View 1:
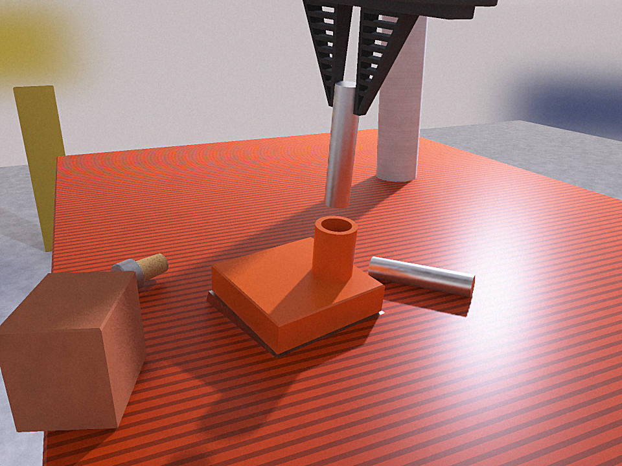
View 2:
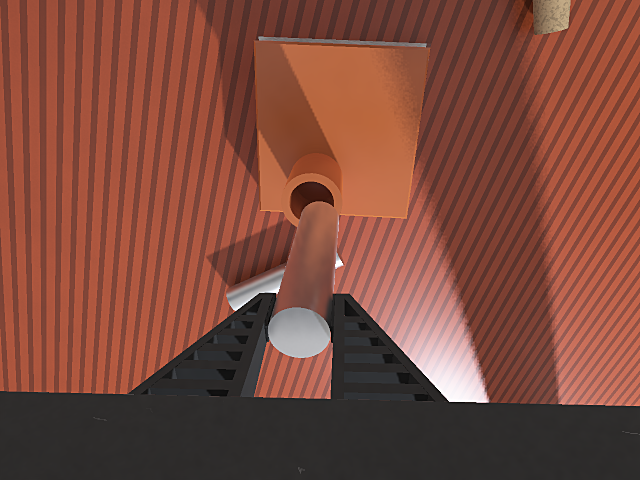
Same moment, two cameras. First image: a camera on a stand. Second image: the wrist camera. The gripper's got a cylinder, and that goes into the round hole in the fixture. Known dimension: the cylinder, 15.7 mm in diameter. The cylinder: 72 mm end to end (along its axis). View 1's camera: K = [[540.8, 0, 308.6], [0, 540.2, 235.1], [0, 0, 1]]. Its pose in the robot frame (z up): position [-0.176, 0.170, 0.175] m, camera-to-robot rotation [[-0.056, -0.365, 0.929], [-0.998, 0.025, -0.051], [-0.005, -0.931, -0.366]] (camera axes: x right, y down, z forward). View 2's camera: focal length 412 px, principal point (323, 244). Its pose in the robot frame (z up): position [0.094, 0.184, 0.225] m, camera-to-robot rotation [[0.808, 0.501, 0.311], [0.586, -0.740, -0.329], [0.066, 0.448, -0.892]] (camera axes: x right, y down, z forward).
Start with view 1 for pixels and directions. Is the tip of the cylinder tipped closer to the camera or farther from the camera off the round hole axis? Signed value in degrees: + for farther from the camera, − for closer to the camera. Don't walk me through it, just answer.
1
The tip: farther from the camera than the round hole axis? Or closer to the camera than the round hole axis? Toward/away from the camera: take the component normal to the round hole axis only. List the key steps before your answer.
View 1: tip at (336, 203), round hole at (336, 224)
View 2: tip at (319, 219), round hole at (311, 203)
Let g be the gap along the axis, d the offset away from view 1's camera, and s the offset to the right in view 1
s ≈ -1.3 mm
In view 1 it looks 13.4 mm out along the axis: 0.9 g + 0.43 d = 13.4
In view 2 it looks 4.6 mm across the axis (right is positive): 0.85 d - 0.53 s = 4.6
Solving: g = 12.7 mm, d = 4.6 mm
=> farther
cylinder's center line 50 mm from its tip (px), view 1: (344, 123)
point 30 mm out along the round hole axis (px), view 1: (340, 179)
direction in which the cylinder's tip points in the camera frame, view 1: [-0.07, 0.89, 0.46]
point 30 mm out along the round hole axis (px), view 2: (305, 232)
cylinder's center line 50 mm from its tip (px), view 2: (307, 285)
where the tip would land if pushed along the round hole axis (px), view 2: (321, 208)
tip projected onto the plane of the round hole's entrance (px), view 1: (334, 221)
